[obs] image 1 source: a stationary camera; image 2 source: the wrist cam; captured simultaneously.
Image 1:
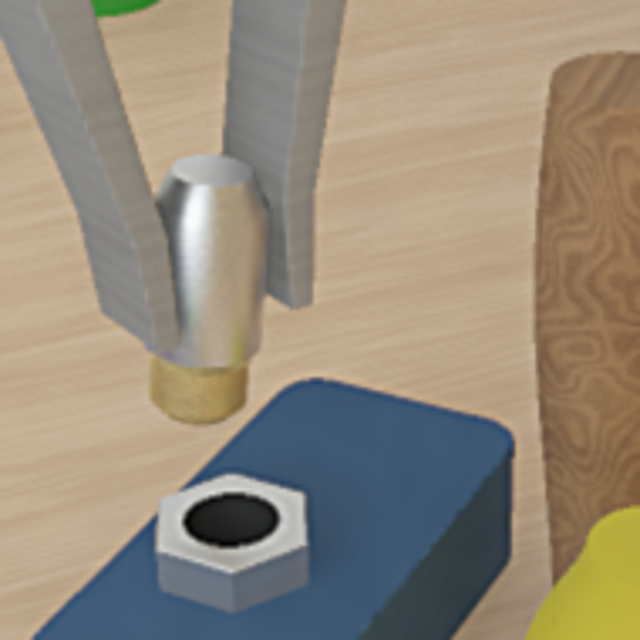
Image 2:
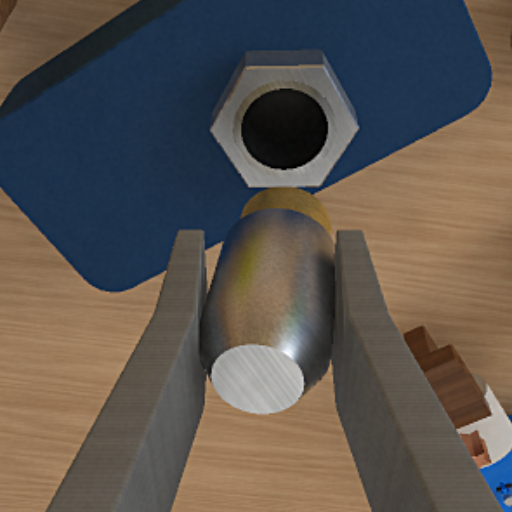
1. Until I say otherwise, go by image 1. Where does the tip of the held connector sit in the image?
(197, 409)
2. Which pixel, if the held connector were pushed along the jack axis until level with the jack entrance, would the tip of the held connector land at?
(202, 492)
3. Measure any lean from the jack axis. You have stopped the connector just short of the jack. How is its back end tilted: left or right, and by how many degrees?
Right, 6°
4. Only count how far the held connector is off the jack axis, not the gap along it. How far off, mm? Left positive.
5 mm
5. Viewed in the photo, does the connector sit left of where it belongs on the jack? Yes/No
Yes
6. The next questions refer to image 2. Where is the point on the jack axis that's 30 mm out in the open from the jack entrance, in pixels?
(288, 202)
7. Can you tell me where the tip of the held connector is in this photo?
(286, 220)
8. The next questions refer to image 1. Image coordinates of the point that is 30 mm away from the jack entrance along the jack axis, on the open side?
(223, 378)
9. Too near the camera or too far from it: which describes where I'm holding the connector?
Too far from it.
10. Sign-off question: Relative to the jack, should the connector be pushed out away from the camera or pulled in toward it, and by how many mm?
In toward the camera, 9 mm
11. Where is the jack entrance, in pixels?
(231, 520)
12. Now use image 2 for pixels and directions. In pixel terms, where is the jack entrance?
(284, 130)
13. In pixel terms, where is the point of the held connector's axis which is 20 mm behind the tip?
(275, 278)
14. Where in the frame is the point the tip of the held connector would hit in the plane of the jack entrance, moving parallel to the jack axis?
(284, 176)
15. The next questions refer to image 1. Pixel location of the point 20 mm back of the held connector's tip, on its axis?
(203, 309)
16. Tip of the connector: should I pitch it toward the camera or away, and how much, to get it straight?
Away, 3°
